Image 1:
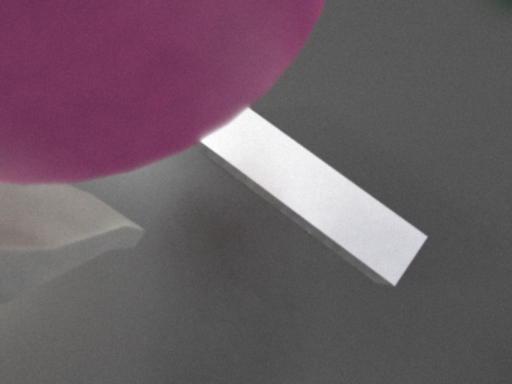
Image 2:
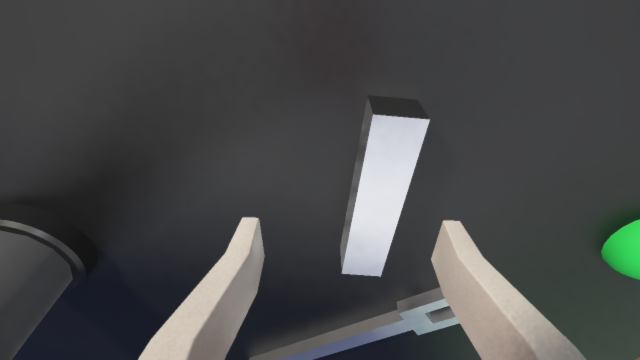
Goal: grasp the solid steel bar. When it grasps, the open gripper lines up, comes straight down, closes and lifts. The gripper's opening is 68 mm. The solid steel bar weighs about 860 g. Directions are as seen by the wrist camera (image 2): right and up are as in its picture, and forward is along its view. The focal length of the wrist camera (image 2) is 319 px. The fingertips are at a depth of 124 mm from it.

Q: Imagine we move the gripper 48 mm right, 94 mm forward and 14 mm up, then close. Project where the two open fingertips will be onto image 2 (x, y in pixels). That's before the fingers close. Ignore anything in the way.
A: (356, 192) and (456, 194)

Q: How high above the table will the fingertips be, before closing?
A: 12 mm

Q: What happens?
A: A finger hits the solid steel bar on the way in.

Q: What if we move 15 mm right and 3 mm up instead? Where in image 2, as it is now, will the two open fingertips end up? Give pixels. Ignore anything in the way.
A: (299, 231) and (474, 234)

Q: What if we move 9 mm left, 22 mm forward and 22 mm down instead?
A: (250, 276) and (398, 279)

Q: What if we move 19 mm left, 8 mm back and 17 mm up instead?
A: (205, 195) and (391, 197)

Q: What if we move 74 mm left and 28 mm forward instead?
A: (117, 227) and (259, 229)

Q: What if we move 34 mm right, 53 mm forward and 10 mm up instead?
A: (339, 203) and (462, 205)

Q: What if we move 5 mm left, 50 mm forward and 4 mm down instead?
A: (269, 228) and (393, 230)

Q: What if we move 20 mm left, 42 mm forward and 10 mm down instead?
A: (238, 242) and (368, 244)

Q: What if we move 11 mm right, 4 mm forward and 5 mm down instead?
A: (291, 248) and (461, 251)
